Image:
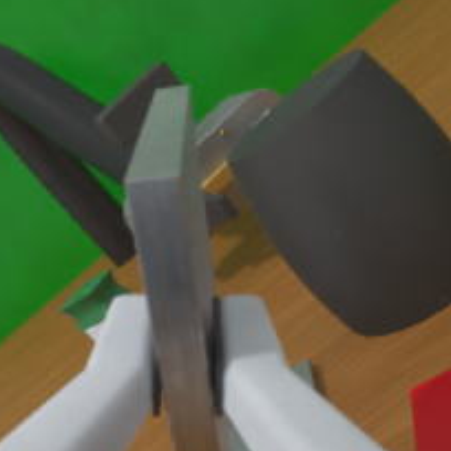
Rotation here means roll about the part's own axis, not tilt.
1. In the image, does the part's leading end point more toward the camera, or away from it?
away

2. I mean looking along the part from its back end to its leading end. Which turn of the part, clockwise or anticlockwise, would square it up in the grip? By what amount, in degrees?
clockwise, 8 degrees

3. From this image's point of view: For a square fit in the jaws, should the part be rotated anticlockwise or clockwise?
clockwise

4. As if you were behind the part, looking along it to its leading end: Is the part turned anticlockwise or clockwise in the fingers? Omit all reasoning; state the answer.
anticlockwise

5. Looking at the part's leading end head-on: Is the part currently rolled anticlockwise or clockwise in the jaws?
clockwise
